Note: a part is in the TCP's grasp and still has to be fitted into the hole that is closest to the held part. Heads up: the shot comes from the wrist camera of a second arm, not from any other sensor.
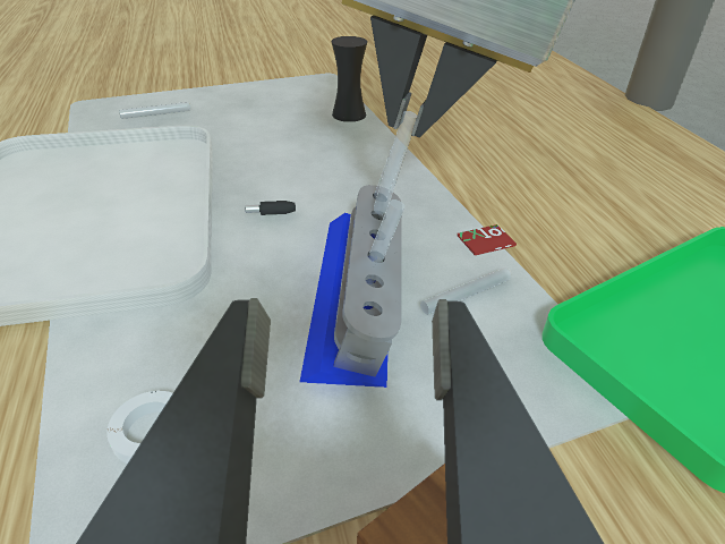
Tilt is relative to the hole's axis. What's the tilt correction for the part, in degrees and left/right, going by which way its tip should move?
2.6° left
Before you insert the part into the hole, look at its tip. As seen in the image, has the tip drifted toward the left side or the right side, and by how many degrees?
The right side, 2.6 degrees
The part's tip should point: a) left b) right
a
